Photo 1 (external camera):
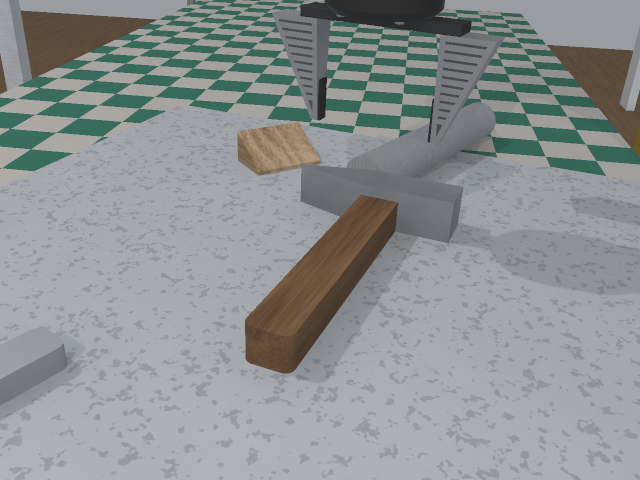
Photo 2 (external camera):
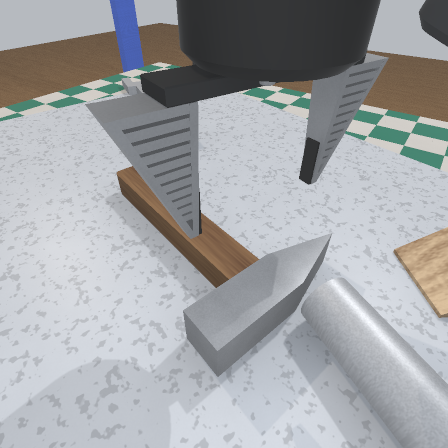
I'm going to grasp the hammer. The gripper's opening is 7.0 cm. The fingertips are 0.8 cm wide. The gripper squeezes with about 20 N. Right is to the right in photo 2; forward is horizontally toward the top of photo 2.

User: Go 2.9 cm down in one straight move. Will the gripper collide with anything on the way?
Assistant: No
